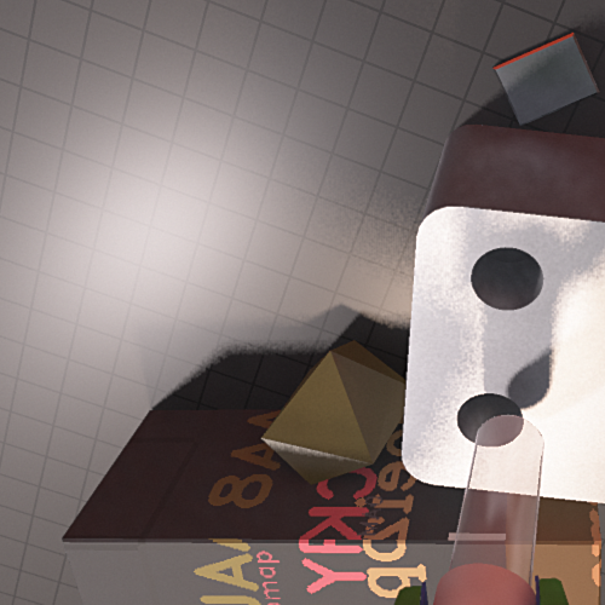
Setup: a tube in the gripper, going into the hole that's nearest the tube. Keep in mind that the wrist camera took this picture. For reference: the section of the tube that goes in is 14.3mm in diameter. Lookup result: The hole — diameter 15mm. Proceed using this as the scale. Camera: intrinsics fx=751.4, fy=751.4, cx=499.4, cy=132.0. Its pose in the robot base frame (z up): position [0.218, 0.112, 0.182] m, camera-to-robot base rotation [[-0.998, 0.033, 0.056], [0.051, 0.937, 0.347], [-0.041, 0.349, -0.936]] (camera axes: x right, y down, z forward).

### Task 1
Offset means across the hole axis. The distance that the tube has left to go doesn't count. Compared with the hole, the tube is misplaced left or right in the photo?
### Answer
Right
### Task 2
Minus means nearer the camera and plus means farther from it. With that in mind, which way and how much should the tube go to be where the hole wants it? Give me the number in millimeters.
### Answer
+3.4 mm
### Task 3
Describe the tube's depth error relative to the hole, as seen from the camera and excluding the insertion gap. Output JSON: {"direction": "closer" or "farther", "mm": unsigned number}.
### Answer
{"direction": "closer", "mm": 3.4}
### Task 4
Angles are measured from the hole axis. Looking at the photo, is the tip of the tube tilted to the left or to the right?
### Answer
To the right.
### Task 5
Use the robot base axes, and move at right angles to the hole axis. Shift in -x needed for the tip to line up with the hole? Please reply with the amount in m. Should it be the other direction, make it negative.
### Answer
-0.0049
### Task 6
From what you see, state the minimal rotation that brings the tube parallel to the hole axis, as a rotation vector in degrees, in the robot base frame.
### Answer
[2, -5, 0]
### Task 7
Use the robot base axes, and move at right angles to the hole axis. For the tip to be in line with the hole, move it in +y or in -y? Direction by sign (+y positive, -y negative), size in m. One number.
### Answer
+0.0029
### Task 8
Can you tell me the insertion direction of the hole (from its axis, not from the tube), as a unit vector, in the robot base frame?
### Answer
[0.00, 0.00, -1.00]
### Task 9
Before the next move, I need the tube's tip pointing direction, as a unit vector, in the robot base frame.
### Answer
[-0.09, -0.04, -1.00]
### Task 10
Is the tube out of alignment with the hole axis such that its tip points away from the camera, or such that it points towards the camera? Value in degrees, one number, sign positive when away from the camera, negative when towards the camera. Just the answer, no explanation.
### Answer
-3
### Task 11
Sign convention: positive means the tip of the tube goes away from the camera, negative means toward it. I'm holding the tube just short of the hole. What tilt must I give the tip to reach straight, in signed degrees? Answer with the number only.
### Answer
3
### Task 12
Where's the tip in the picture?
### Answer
(510, 438)
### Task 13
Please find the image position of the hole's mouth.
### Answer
(490, 420)
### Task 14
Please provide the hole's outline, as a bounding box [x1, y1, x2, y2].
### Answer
[456, 393, 523, 447]
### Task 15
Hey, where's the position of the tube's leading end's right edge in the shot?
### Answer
(541, 442)
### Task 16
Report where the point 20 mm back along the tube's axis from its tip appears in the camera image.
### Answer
(498, 520)
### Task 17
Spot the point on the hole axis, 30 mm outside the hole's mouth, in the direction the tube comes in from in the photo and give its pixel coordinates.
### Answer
(481, 535)
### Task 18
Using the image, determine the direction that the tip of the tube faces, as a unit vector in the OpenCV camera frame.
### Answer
[0.13, -0.38, 0.91]
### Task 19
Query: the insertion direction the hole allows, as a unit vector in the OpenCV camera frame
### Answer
[0.04, -0.35, 0.94]
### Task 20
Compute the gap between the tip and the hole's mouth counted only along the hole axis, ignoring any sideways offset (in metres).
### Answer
0.0087
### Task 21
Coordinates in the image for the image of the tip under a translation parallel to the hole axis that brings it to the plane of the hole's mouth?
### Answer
(511, 409)
